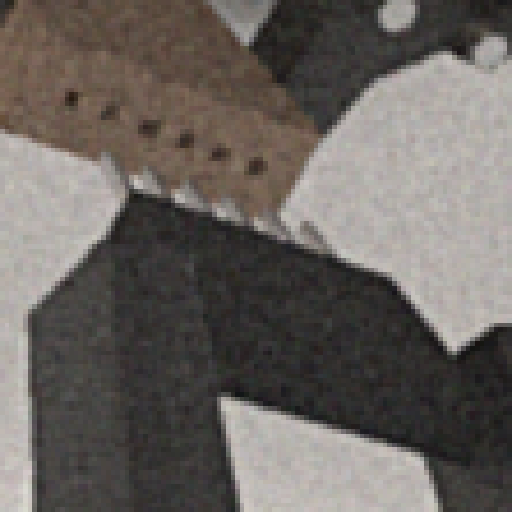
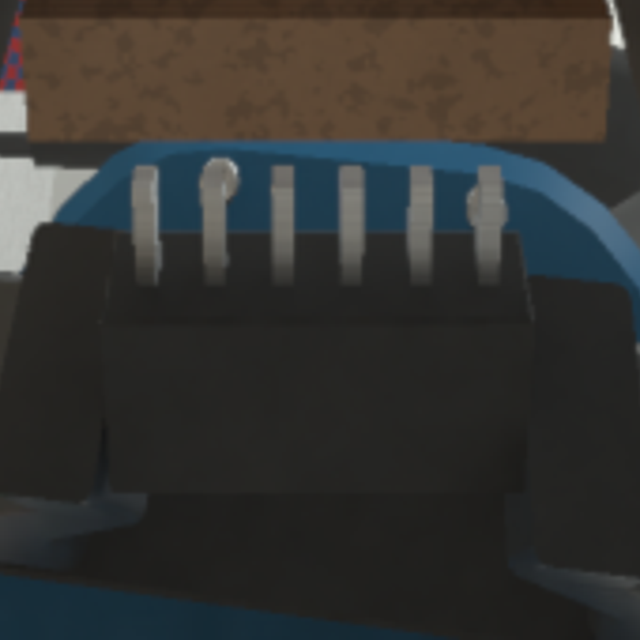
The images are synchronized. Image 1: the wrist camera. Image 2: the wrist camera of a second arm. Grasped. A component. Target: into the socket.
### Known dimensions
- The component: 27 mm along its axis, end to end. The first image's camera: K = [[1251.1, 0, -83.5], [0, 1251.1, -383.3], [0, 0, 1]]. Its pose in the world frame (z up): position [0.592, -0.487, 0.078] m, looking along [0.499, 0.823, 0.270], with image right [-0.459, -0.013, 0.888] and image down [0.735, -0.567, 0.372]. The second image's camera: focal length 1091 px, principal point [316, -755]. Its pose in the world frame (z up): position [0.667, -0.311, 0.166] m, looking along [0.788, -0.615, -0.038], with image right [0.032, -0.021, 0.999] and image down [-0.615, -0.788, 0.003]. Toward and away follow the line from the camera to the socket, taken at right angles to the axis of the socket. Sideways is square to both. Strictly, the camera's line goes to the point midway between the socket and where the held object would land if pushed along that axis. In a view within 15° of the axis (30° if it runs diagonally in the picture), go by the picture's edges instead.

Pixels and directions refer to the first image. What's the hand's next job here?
It's lined up and straight, so push it straight in.
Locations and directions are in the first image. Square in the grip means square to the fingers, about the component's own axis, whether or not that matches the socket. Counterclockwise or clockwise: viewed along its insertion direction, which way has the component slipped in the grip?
It has slipped clockwise in the grip.
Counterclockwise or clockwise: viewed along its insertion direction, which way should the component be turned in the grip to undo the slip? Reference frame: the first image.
It should be turned counterclockwise in the grip.
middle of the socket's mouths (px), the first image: [167, 135]
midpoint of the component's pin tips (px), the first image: [208, 195]
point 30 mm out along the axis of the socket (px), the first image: [299, 335]
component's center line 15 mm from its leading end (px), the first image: [277, 298]
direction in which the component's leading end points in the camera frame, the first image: [-0.20, -0.20, 0.96]
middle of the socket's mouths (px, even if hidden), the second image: [316, 57]
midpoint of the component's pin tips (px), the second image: [317, 176]
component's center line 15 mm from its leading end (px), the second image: [317, 330]
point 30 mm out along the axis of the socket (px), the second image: [316, 372]
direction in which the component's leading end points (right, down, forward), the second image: [0.00, -0.97, -0.22]
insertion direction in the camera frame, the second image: [0.00, -0.98, -0.22]
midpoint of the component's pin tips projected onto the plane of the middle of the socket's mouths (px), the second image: [317, 59]
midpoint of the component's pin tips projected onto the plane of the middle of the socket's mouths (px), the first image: [168, 134]
